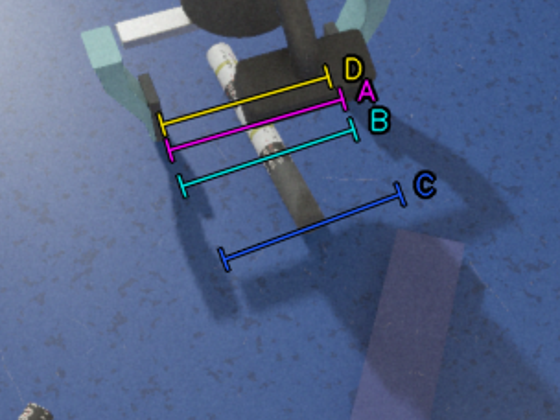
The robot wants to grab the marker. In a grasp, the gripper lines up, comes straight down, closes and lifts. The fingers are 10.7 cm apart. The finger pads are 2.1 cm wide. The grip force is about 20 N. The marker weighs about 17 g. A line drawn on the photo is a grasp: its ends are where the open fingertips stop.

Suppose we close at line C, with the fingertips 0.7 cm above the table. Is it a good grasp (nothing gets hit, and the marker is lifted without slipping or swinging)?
Yes.
